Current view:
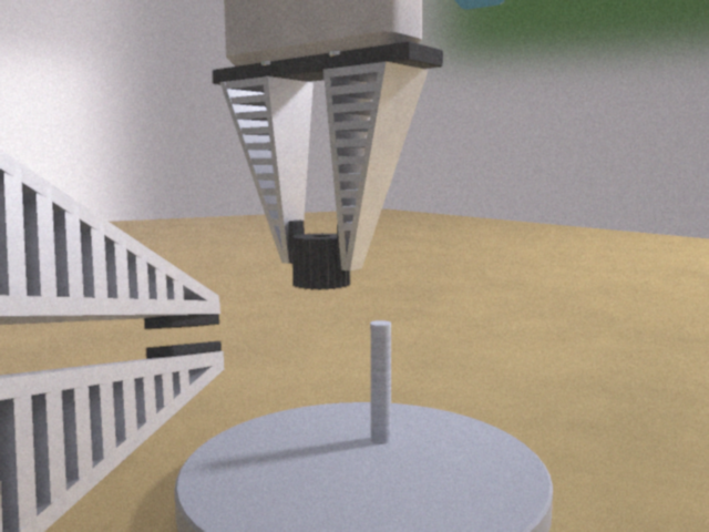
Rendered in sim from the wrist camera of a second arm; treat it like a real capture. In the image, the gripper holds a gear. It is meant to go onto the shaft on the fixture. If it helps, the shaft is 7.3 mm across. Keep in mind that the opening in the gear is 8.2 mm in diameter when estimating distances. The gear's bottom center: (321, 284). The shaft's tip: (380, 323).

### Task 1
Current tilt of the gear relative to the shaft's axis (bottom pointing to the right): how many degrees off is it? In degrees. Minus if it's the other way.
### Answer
-0.1

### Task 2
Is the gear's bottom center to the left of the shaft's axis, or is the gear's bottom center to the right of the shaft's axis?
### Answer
Left

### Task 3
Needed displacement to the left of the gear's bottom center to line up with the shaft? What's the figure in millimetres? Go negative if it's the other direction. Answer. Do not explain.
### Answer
-21.9

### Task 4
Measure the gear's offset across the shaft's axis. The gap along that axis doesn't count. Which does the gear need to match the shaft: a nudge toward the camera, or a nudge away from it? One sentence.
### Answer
It needs a nudge toward the camera.
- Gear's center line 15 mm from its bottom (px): (320, 247)
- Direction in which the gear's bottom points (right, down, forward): [0.01, 0.99, 0.15]
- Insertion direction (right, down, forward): [0.01, 0.99, 0.15]
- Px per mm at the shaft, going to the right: 2.8

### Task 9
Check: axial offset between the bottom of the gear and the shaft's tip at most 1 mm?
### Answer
No
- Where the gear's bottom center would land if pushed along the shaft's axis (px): (321, 306)
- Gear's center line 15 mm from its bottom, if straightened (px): (320, 247)
